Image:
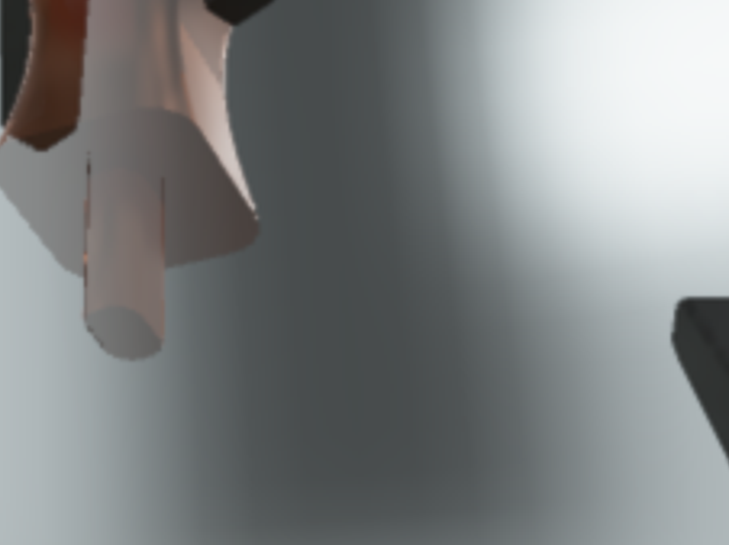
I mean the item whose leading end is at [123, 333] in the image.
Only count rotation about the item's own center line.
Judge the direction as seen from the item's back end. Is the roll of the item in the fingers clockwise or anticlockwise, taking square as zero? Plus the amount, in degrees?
23.9° anticlockwise
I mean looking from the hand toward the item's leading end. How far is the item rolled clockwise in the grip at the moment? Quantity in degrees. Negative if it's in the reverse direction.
-23.9
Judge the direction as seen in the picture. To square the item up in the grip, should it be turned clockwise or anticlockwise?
anticlockwise
